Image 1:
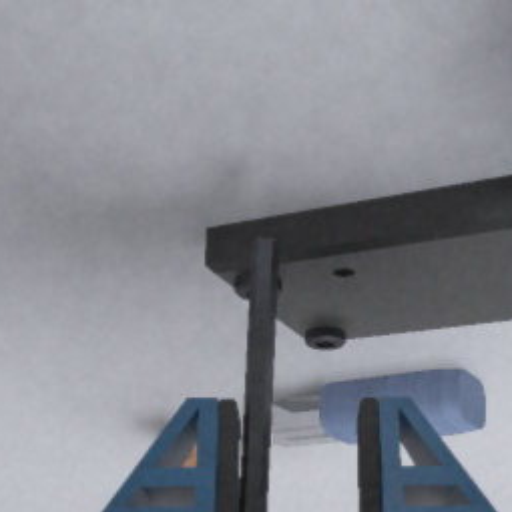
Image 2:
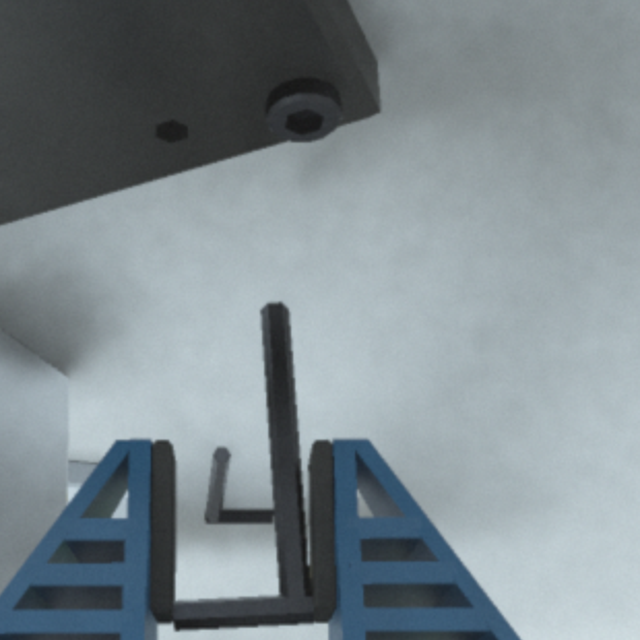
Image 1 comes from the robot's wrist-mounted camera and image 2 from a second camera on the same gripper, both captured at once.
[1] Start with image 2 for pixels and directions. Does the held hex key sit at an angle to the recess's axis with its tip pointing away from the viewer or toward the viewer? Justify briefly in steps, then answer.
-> If it were straight, the held hex key would be seen about 62° from end-on
It's seen about 58° from end-on
Its tail end leans 62 - 58 = 4° toward the viewer, so its tip points away from the viewer
Final answer: Away

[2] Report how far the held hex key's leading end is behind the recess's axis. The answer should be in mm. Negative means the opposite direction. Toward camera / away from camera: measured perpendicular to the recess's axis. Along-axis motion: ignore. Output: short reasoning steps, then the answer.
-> Image 2: tip at (274, 308), recess at (171, 131)
Image 1: tip at (265, 241), recess at (343, 272)
Let g be the gap along the axis, d the offset away from image 2's camera, and s the offset to the right in image 2
s ≈ 9.7 mm
In image 2 it looks 17.9 mm out along the axis: 0.8 g + 0.6 d - 0.03 s = 17.9
In image 1 it looks -3.4 mm out along the axis: 0.93 g - 0.37 d - 0.01 s = -3.4
Solving: g = 5.6 mm, d = 22.9 mm
Final answer: 22.9

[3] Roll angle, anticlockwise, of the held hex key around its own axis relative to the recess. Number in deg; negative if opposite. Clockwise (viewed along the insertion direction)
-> -24

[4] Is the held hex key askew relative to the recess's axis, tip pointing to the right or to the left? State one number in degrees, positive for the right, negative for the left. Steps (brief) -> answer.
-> Tip at (274, 308)
30 mm back along its center line: (293, 568)
If it were straight, that would be at (285, 574)
The difference has a component of 7.4 px to the right
At about 9.99 px/mm, that's 7.4 / 9.99 = 0.7 mm
Its tail end leans asin(0.7 / 30) = 1° that way, so its tip points to the left
Final answer: -1
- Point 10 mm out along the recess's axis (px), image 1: (343, 343)
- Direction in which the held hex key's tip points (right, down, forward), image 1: [0.04, -0.99, 0.10]
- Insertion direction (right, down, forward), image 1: [0.02, -0.99, 0.17]
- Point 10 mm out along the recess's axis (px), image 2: (172, 228)
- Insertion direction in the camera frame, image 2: [-0.03, -0.95, 0.30]
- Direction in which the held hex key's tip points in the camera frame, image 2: [-0.06, -0.93, 0.36]
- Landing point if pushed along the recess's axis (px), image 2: (272, 262)
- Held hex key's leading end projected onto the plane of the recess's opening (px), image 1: (266, 195)
